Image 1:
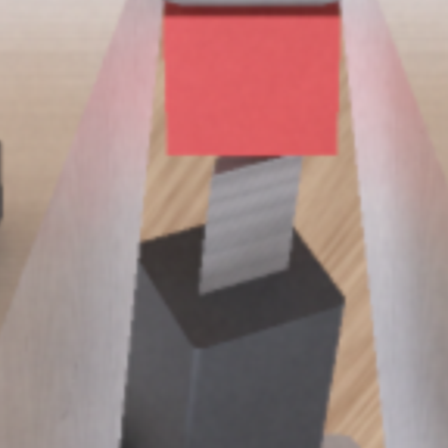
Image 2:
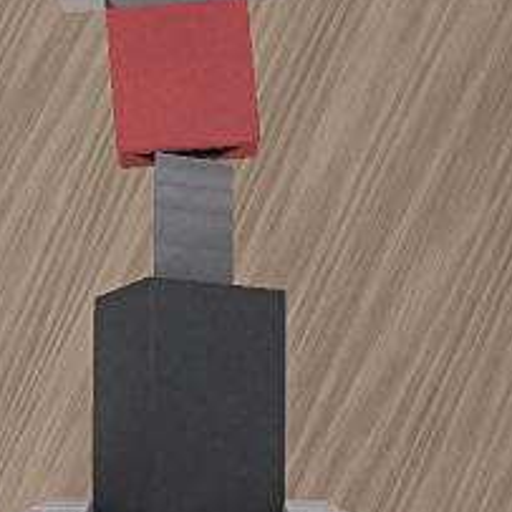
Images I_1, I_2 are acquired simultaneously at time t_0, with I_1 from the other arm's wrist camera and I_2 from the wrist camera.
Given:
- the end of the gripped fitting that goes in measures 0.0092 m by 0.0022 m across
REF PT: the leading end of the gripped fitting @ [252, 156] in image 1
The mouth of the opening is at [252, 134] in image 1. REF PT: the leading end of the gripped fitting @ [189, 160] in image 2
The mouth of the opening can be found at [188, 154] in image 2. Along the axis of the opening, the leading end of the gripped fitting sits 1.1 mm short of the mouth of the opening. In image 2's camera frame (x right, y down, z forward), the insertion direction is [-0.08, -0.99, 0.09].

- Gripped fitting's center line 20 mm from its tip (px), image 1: [232, 320]
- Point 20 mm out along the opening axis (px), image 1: [252, 303]
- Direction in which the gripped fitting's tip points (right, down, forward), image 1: [0.09, -0.85, -0.52]
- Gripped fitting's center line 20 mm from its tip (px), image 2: [188, 352]
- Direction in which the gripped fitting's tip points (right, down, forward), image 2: [0.01, -1.00, 0.07]
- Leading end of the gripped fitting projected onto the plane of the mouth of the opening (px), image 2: [188, 150]
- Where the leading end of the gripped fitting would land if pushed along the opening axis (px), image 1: [252, 146]
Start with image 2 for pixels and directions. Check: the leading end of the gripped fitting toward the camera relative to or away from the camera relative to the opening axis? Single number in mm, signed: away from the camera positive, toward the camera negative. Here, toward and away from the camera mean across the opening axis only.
-2
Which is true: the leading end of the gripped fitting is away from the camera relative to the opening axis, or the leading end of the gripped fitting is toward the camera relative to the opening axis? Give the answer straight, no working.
Toward
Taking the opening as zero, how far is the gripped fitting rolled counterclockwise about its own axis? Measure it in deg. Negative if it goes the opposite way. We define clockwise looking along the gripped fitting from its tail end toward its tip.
-27
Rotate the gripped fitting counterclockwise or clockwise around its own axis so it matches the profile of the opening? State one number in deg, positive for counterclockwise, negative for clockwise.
27
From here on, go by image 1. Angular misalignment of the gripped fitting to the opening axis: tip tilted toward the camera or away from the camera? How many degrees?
1 degree toward
